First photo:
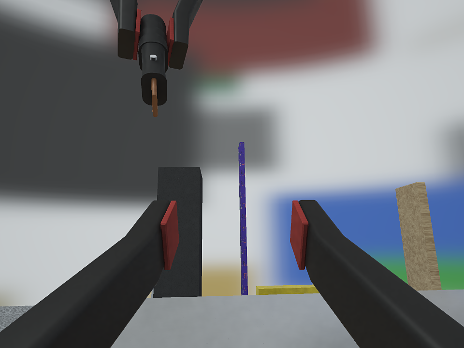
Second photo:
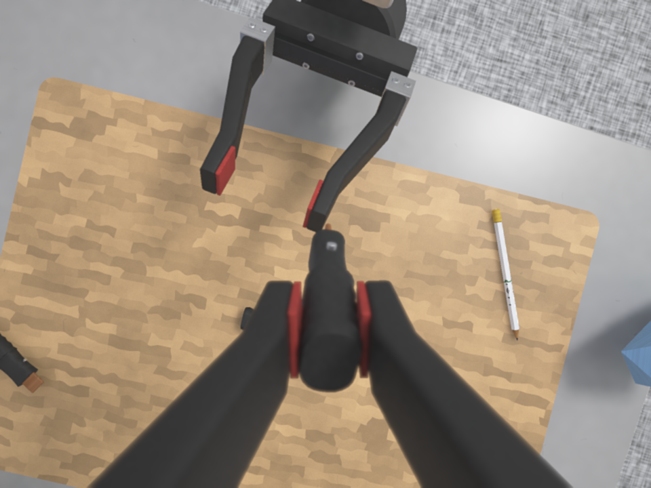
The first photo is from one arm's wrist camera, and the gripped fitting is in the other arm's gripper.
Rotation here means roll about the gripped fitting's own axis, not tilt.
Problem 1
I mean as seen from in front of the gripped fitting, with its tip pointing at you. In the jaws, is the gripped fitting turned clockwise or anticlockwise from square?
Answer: Anticlockwise
